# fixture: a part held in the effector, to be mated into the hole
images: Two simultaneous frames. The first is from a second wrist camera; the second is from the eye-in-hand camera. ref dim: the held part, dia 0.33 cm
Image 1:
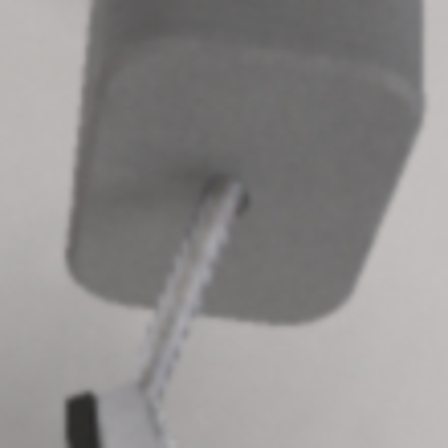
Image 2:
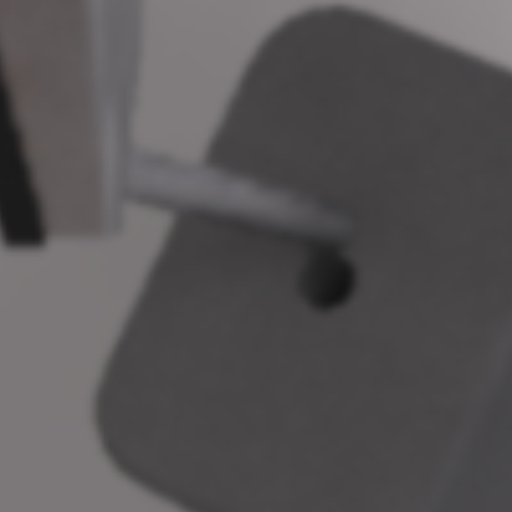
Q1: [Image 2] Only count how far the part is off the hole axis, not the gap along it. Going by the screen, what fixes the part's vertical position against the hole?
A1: Bring it lower
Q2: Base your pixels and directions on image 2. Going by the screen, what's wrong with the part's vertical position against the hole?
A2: It's high
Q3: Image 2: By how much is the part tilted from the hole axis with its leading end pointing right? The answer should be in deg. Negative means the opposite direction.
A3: +21
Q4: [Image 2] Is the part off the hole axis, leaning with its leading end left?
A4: No
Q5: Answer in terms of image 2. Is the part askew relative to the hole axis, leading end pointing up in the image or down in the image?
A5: Up
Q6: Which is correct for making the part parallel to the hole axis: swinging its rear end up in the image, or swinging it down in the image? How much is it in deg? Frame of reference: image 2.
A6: Up, 6°
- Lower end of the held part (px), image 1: (228, 182)
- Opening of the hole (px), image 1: (225, 202)
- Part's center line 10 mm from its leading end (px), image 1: (186, 284)
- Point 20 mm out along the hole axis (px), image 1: (216, 395)
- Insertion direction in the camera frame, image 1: [0.08, -0.86, 0.50]
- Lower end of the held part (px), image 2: (340, 229)
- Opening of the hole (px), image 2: (326, 280)
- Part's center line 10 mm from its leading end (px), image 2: (239, 202)
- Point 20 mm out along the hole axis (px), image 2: (211, 177)
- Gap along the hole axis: 0.6 mm
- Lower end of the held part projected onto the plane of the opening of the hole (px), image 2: (343, 232)
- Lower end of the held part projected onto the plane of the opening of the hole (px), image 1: (228, 176)
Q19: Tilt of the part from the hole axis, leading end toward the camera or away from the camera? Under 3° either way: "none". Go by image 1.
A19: Toward
